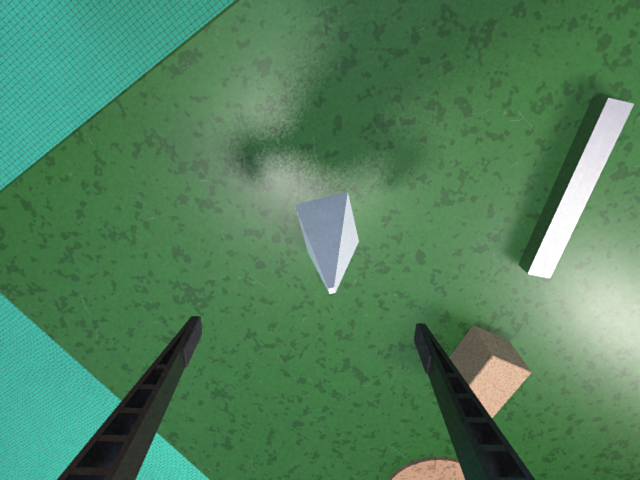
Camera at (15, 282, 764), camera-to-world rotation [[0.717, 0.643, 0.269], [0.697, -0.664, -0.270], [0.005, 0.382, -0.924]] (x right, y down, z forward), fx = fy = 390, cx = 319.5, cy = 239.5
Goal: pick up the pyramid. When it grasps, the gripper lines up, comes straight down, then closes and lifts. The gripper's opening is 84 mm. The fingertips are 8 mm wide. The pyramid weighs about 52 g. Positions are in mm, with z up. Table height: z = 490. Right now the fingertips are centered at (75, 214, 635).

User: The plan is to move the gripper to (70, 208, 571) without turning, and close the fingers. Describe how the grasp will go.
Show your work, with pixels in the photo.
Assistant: Open fingertips: (219, 257) and (374, 262)
Their height above the table: 81 mm
Way in: clear.
The fingers overlap it by 10 mm from their tips.
They only catch its edge, so the first finger pushes it aside.
Answer: A finger catches its edge, and pushes it aside.
